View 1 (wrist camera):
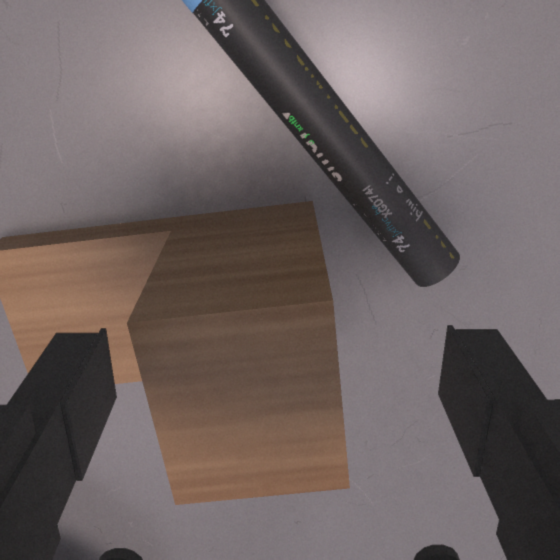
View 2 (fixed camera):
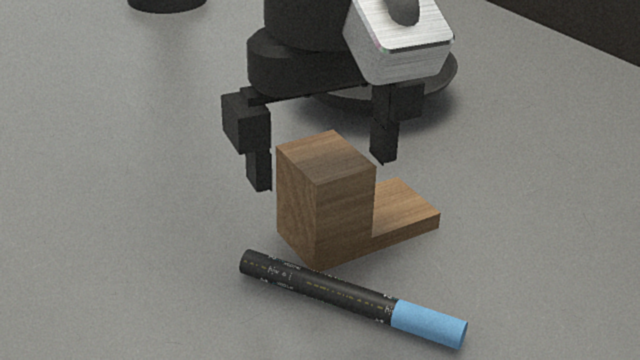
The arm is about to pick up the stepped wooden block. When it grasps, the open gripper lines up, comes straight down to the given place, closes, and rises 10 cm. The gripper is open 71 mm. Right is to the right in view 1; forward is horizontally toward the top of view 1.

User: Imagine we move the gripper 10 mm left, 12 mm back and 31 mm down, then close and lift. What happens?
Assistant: It's held firmly, and lifts cleanly.

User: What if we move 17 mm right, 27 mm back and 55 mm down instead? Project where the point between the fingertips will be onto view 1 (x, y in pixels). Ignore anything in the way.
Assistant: [329, 337]

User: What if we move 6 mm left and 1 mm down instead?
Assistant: [248, 360]
